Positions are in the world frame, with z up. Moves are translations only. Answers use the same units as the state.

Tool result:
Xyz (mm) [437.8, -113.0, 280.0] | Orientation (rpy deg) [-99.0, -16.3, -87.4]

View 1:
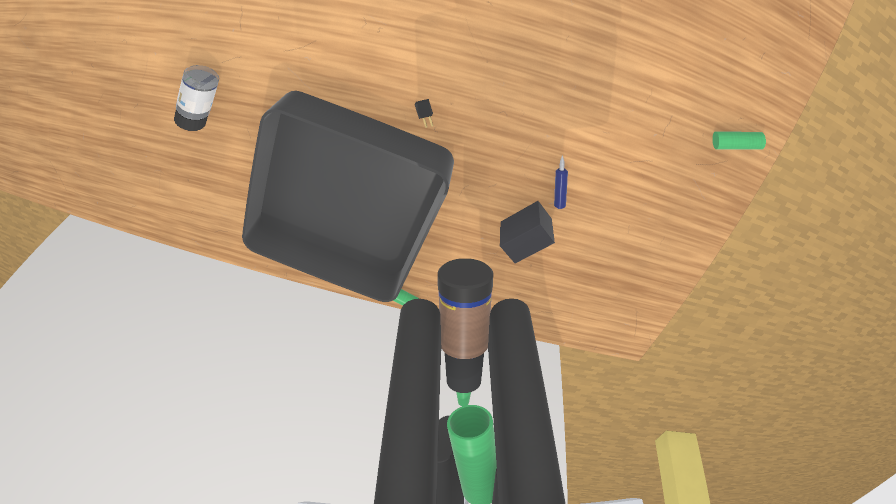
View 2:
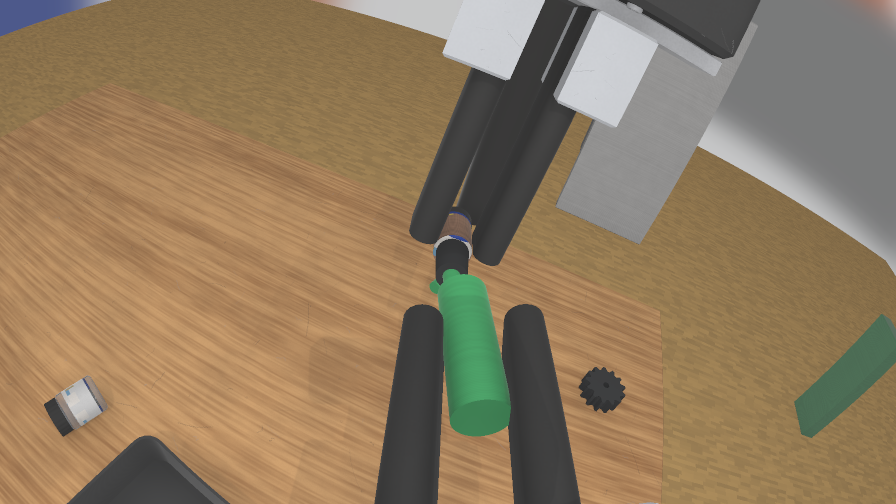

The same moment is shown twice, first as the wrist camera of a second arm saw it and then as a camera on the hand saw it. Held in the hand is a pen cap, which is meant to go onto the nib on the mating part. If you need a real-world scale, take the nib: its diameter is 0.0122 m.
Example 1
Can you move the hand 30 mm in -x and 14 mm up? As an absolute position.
[407.8, -113.0, 294.0]

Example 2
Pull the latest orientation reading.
[-99.0, -16.3, -87.4]
